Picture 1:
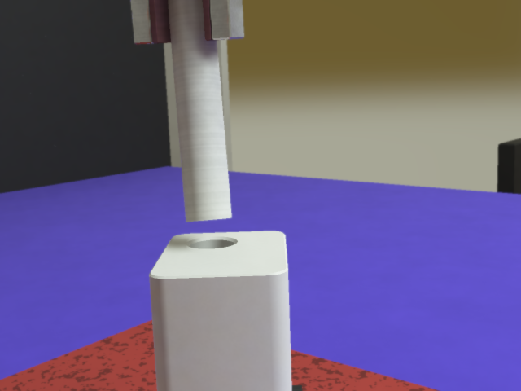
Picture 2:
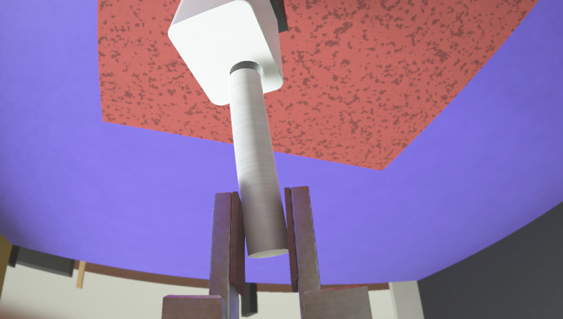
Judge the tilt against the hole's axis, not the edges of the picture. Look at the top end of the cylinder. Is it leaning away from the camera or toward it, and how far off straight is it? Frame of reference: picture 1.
Away from the camera, 11 degrees
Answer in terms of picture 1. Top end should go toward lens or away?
toward
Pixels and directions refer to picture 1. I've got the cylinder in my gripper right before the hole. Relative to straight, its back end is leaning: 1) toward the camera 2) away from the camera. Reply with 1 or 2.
2
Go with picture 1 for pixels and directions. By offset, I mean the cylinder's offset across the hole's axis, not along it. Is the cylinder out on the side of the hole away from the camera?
No
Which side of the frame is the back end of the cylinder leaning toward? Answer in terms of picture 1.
Left
